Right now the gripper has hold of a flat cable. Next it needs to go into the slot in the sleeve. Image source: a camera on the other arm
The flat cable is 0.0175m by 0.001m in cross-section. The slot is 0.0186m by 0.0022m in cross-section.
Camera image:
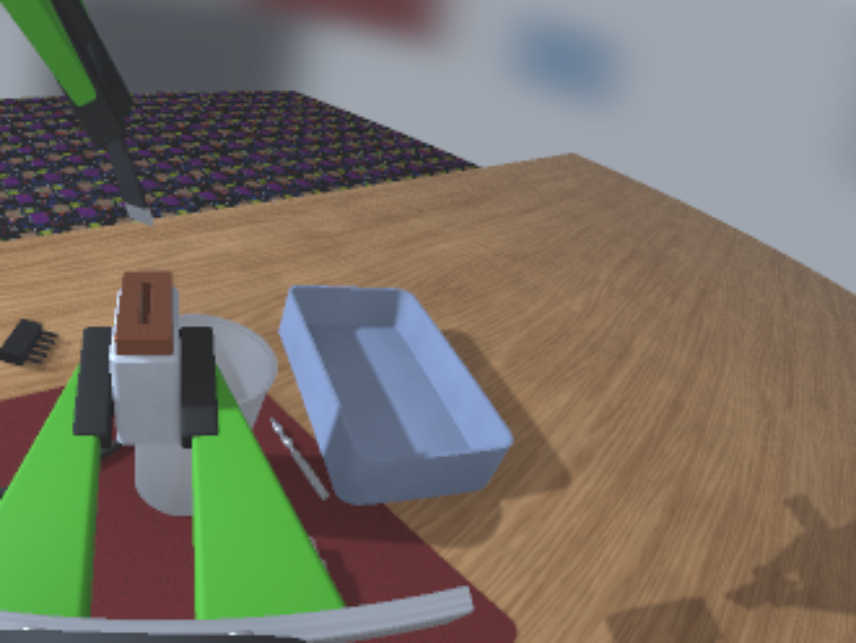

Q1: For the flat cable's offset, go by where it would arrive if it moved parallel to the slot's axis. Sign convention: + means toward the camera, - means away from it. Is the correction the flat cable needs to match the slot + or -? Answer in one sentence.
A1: The correction is +.

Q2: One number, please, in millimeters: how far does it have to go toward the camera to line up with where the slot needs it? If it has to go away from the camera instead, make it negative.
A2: +6 mm

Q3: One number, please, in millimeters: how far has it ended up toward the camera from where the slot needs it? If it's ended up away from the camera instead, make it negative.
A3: -6 mm

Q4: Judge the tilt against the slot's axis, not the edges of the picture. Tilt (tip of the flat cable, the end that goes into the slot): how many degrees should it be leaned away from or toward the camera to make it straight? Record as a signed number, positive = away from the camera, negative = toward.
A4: 13°

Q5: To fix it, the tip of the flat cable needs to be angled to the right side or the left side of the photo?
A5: It needs to be angled to the left side.
